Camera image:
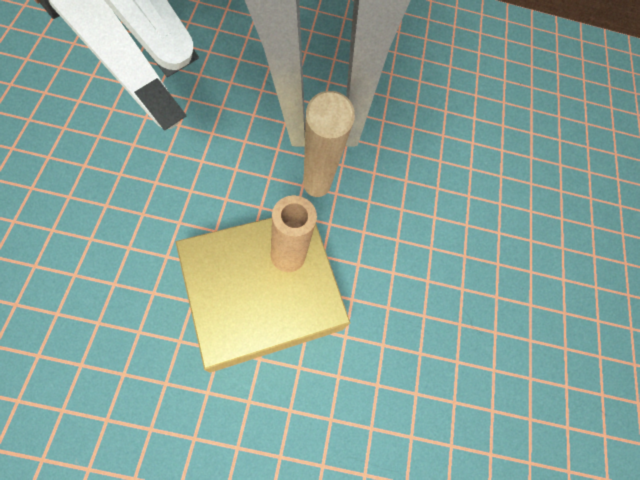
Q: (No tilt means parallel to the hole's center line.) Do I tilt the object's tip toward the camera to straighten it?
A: Yes.

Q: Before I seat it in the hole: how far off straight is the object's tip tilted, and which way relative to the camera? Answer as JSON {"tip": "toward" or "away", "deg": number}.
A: {"tip": "away", "deg": 17}

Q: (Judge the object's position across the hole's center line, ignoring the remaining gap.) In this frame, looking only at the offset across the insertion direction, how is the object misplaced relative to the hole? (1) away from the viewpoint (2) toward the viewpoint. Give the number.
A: 1

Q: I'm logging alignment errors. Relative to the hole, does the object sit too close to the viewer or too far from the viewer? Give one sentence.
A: It sits too far from the viewer.

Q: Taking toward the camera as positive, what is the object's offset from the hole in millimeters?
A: -2 mm

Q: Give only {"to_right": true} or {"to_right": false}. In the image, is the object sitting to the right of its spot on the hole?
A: {"to_right": true}

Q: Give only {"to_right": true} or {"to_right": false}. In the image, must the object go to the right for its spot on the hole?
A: {"to_right": false}
